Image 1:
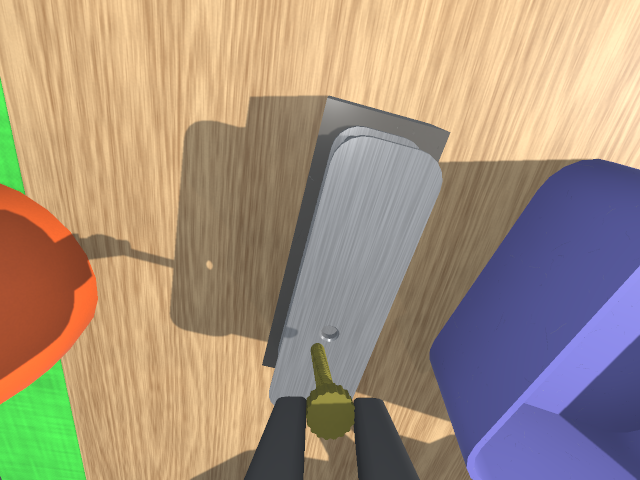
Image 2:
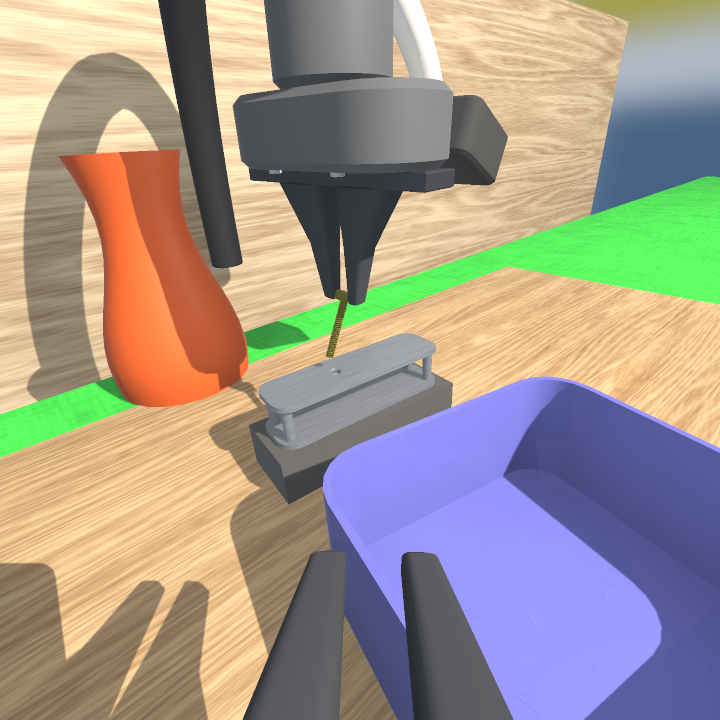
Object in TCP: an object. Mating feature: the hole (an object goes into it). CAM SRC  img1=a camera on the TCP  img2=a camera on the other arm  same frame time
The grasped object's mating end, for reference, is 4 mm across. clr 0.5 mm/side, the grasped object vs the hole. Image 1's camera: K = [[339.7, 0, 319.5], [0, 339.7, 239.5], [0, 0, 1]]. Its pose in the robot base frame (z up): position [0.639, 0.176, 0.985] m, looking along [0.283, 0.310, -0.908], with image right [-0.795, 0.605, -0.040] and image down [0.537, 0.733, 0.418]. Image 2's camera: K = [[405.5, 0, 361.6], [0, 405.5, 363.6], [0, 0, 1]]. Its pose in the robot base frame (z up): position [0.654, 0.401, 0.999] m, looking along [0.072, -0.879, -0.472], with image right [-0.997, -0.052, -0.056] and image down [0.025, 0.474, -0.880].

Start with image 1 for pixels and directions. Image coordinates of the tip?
(317, 349)
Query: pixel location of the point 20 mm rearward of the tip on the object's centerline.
(324, 384)
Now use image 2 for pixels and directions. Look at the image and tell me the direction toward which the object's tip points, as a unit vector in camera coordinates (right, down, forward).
[-0.27, 0.92, 0.29]
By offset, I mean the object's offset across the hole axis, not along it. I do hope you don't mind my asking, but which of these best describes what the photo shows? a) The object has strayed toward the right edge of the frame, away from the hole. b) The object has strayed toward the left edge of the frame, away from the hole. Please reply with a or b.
b
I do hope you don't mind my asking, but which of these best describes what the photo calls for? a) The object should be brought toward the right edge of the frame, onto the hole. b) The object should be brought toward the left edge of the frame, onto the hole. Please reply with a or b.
a
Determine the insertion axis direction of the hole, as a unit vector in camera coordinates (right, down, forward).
[0.06, 0.88, 0.47]
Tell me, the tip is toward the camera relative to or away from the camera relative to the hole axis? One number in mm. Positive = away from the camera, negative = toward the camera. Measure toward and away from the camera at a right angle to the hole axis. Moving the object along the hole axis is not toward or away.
+3
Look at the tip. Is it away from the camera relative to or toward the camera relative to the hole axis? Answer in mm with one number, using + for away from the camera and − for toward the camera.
+3
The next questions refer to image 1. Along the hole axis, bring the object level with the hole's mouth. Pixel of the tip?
(318, 332)
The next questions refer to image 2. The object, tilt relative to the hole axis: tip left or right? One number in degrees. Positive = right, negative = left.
-20
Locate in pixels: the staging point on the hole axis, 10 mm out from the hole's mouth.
(333, 352)
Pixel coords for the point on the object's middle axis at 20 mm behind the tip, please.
(339, 317)
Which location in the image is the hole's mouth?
(335, 371)
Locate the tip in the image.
(329, 356)
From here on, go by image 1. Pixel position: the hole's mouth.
(329, 333)
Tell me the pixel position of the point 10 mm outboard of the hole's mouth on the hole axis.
(328, 357)
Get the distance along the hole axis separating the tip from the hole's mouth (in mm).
7
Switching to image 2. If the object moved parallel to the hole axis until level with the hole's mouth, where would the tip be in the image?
(330, 369)
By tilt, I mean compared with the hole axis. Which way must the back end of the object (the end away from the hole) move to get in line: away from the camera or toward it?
Toward it
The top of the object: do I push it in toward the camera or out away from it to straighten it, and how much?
In toward the camera, 9 degrees
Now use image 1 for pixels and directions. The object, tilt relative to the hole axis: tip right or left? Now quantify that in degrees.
7° left
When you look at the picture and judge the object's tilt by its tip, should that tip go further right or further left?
The tip should go further right.
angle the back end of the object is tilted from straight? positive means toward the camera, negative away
+20°
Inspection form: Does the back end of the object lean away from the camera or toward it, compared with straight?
The back end leans 20° toward the camera.
